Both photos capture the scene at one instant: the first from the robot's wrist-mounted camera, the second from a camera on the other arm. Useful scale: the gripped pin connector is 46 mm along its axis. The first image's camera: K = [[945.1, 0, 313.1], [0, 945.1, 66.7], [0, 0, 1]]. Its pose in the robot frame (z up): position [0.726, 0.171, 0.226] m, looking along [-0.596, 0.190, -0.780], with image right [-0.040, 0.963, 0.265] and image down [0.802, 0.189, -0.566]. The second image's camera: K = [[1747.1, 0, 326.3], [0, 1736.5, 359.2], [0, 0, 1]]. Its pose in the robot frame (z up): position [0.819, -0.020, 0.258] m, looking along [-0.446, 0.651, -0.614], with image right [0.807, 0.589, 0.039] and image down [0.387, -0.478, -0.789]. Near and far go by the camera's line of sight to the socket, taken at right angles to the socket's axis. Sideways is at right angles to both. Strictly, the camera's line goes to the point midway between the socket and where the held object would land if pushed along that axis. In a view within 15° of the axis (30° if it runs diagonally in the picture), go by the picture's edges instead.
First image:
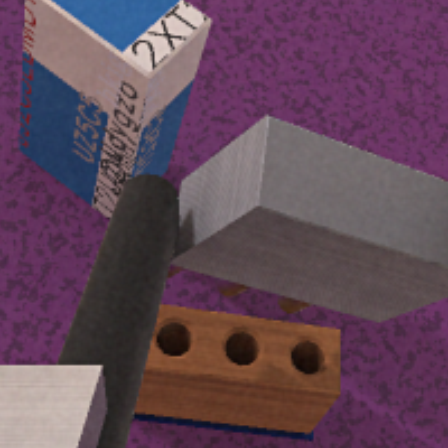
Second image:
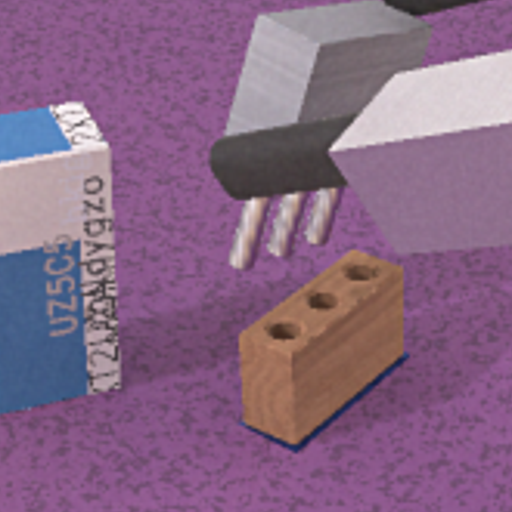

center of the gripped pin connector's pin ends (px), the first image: [228, 283]
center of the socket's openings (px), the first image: [243, 346]
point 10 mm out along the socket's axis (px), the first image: [255, 322]
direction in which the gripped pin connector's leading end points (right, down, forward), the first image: [-0.52, 0.41, 0.75]
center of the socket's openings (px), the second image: [323, 298]
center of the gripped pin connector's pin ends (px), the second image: [279, 251]
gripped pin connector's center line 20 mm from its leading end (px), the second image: [309, 153]
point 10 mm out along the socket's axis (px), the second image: [322, 253]
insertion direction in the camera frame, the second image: [0.02, 0.81, 0.58]
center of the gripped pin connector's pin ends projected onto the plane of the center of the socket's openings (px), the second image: [281, 302]
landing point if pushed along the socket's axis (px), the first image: [215, 311]
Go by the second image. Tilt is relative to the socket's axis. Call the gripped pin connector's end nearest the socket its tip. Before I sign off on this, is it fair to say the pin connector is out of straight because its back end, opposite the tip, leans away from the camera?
Yes
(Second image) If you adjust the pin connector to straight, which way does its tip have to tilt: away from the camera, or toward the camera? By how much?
Away from the camera, 7.5 degrees
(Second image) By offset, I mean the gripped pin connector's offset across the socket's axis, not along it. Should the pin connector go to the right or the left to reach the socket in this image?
The right
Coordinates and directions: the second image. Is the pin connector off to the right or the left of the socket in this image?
The left
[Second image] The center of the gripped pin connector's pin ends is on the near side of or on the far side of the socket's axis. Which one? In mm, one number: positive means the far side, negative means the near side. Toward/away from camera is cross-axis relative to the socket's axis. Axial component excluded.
-0.7
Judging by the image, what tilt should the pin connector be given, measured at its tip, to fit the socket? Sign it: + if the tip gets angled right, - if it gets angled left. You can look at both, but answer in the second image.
17.4°
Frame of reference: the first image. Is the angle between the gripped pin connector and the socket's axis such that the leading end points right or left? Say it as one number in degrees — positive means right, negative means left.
-18.6
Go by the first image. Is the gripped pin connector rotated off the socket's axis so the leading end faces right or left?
left
